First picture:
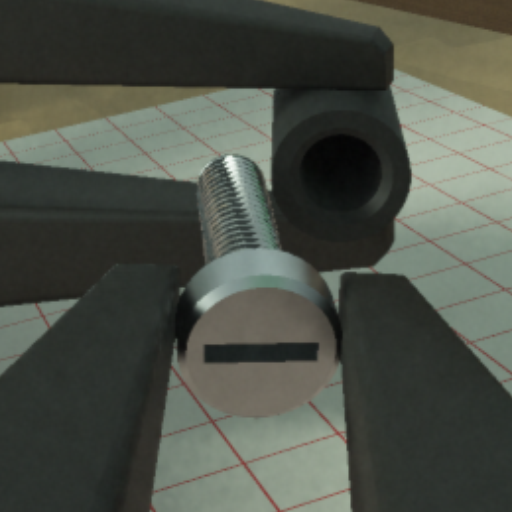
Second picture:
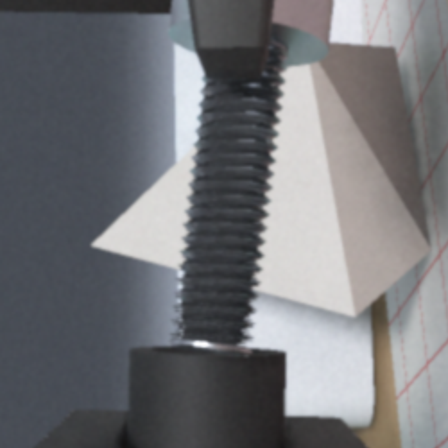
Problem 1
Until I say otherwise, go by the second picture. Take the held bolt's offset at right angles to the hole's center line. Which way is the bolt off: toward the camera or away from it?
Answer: Toward the camera, 12.5 mm.
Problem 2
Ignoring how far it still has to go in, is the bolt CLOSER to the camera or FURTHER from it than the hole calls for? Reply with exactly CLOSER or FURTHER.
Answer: CLOSER
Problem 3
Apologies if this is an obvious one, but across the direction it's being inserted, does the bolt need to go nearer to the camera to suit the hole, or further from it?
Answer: further
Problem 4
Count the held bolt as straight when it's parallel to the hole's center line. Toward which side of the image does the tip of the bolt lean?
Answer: Left
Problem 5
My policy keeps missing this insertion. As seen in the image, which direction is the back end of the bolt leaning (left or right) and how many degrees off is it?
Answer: Right, 6.0 degrees
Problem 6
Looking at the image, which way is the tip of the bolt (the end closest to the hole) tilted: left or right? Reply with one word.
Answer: left
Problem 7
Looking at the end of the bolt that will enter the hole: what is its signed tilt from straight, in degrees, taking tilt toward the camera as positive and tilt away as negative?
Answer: 6.5°
